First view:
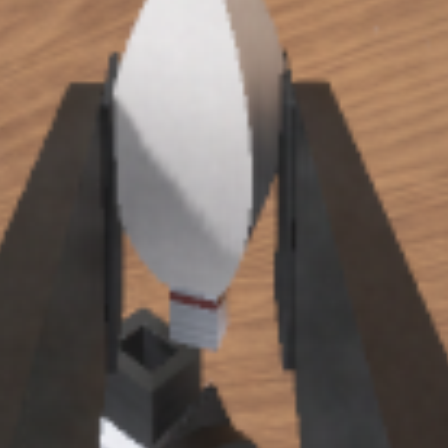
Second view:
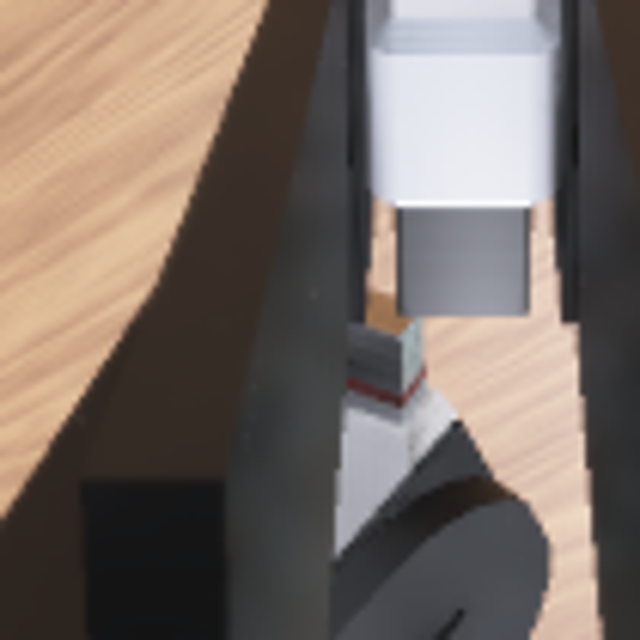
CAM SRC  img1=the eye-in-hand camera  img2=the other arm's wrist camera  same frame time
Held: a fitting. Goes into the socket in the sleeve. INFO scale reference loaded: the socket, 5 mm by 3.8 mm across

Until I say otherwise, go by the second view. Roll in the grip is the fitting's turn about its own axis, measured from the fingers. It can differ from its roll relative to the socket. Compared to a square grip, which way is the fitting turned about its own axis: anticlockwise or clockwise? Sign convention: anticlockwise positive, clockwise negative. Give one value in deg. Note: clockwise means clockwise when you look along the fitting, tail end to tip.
-18

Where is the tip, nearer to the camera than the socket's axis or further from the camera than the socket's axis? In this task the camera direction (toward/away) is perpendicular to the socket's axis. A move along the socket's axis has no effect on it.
Further

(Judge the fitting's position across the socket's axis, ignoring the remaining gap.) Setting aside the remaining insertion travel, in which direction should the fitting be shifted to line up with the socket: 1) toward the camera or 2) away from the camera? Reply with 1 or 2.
1

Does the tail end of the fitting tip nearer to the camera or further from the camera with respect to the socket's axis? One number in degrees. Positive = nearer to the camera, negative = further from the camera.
0

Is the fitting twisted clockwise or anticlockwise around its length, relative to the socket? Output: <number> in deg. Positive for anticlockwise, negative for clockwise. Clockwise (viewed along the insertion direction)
26

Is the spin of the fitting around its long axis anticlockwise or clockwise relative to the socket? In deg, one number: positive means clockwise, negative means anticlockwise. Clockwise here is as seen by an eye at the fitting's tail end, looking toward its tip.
-26

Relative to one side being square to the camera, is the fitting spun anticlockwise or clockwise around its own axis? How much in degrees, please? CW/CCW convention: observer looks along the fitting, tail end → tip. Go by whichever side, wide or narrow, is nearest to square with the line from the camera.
Unclear from this view: somewhere between 16° anticlockwise and 46° anticlockwise. A closer look or another angle would help.
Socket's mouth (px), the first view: (146, 347)
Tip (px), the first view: (199, 334)
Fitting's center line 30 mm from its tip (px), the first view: (198, 84)
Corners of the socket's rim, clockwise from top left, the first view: (115, 345), (142, 324), (178, 350), (151, 371)
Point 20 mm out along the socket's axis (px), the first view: (142, 194)
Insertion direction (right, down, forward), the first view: [0.01, 0.79, 0.61]
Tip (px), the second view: (382, 311)
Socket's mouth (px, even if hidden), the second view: (463, 278)
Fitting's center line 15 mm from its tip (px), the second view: (386, 468)
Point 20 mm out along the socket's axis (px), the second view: (463, 490)
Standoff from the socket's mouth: 0.0046 m
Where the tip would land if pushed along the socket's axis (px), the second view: (381, 260)
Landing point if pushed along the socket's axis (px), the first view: (199, 367)

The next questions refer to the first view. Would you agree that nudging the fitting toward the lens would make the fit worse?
Yes
